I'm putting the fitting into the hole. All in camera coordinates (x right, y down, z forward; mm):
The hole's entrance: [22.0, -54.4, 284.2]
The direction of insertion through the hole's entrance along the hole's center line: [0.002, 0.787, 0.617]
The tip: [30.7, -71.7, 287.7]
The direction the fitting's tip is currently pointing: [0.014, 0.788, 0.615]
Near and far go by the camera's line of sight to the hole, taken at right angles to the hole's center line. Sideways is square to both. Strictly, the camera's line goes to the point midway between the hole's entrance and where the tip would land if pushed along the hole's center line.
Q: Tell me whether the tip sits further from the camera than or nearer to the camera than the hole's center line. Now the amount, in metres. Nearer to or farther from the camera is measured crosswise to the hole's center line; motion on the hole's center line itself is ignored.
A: 0.014 m further
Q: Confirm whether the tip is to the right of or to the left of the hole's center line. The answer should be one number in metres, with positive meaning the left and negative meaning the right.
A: -0.007
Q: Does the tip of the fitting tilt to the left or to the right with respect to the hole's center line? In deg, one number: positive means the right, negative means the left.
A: 1
